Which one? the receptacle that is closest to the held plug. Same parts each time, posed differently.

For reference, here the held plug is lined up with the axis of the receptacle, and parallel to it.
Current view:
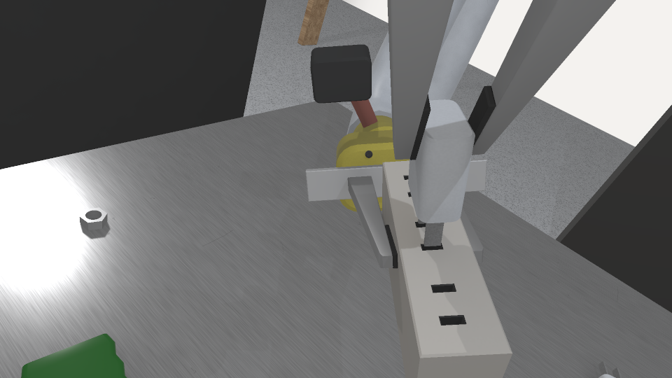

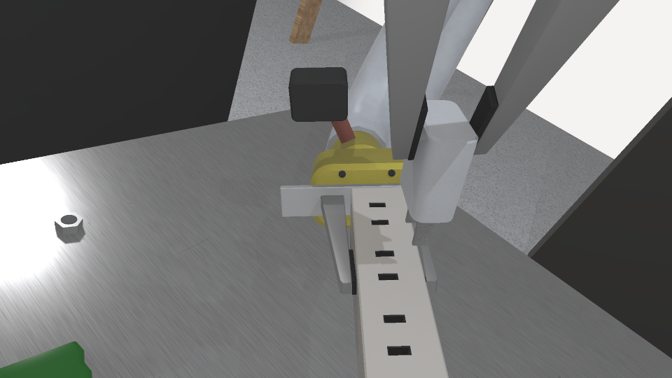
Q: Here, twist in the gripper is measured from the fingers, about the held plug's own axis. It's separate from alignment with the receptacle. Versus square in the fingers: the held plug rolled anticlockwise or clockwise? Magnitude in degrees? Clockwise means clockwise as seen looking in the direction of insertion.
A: anticlockwise, 2.8°

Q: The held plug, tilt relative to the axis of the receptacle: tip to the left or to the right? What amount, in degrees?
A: left, 3.3°

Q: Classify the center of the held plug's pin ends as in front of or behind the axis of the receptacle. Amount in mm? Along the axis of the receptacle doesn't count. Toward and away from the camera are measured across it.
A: behind, 3.9 mm

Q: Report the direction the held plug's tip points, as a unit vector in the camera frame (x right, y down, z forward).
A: [-0.05, 0.77, 0.63]
